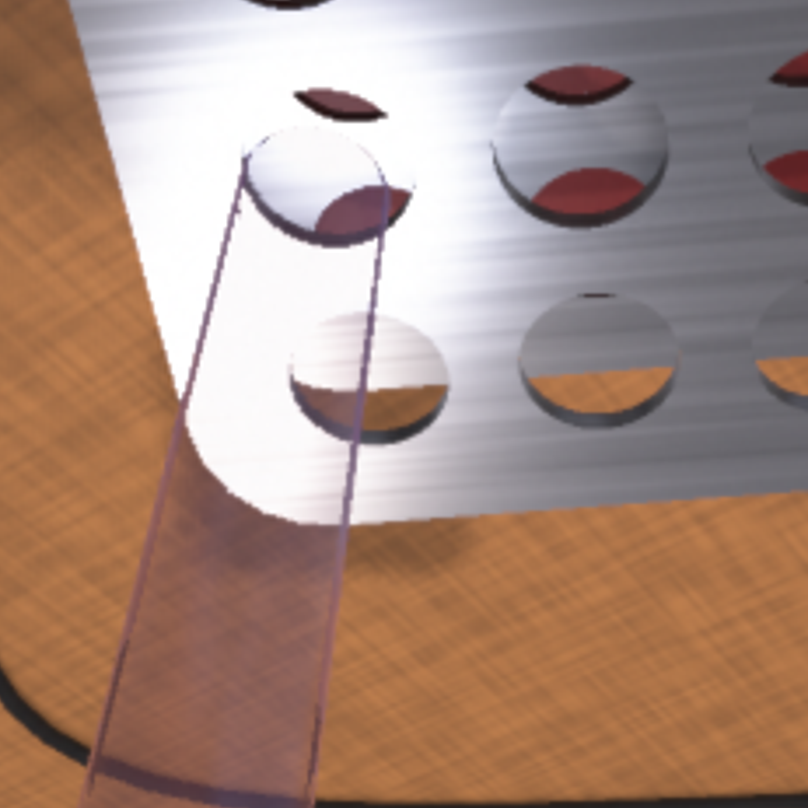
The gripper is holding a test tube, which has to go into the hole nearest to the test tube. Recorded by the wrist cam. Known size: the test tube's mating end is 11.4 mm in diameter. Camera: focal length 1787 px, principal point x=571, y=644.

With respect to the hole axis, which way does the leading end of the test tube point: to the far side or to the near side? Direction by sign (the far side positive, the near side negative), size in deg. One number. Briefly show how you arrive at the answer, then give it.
If it were straight, the test tube would be seen about 29° from end-on
It's seen about 30° from end-on
Its tail end leans 30 - 29 = 1° to the far side, so its leading end points to the near side
Final answer: -1
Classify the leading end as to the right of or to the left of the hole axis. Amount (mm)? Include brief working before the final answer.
Leading end at x=314, y=189, hole at x=328, y=170
Gap along the axis ≈ 2.8 mm
Pushed straight in, it lands at x=318, y=171
Its miss has a component of 9.8 px left
Scale that way ≈ 13.37 px/mm
Offset = 9.8 / 13.37 = 0.7 mm
Final answer: 0.7 mm left
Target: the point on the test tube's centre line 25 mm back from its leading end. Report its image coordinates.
x=278, y=382
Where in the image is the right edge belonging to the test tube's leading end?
x=382, y=204
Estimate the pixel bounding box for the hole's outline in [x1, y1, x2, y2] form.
[239, 87, 416, 248]
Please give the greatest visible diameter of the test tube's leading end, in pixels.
139
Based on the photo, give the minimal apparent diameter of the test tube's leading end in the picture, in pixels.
120
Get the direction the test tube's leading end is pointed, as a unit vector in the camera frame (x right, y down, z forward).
[-0.01, -0.69, 0.73]
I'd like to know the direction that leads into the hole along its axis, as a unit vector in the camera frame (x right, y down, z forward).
[-0.01, -0.68, 0.73]
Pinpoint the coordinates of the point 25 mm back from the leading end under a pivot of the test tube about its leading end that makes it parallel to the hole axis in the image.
x=279, y=380
